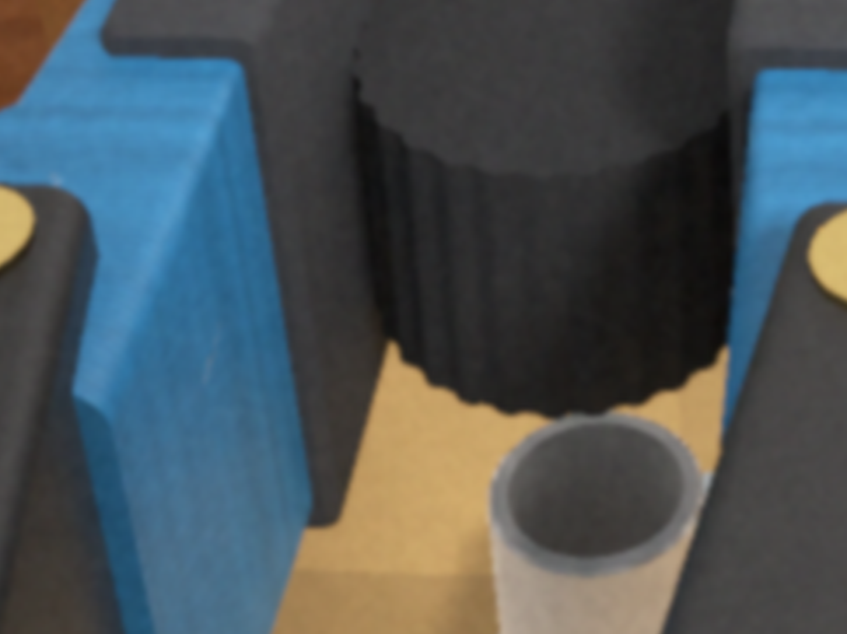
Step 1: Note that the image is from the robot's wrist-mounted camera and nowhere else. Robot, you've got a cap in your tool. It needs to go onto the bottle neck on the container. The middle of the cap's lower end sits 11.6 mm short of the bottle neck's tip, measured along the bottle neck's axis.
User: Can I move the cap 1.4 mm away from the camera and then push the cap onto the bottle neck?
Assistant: Not yet. That move goes the wrong way. Move the cap 1.4 mm towards the camera. Then push it straight on.
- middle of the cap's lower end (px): [569, 278]
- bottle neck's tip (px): [595, 488]
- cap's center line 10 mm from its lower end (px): [560, 98]
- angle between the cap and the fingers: 90.0 degrees
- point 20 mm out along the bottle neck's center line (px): [570, 148]
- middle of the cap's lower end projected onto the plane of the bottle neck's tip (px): [583, 466]
